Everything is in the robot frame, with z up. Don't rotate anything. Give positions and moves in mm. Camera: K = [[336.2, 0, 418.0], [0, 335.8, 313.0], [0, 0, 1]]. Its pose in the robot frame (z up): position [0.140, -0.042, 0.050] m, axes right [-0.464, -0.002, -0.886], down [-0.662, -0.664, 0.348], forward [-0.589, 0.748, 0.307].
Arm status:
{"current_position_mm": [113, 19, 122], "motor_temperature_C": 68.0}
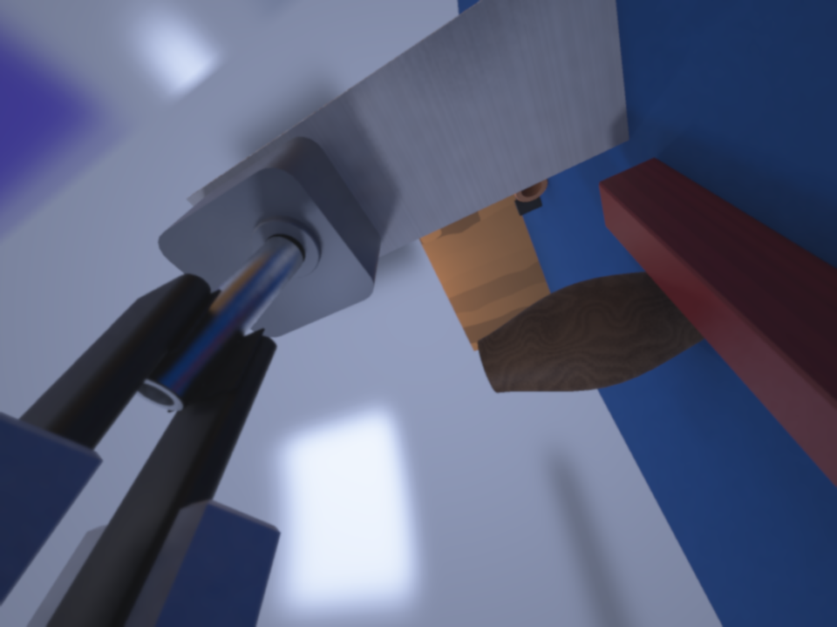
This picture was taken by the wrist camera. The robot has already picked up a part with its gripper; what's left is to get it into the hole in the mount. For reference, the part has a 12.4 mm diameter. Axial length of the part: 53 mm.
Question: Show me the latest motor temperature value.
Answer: 68.0 C

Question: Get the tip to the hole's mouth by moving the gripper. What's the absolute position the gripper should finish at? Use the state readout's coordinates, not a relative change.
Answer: [113, 20, 122]

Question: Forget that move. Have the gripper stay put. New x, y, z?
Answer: [113, 19, 122]
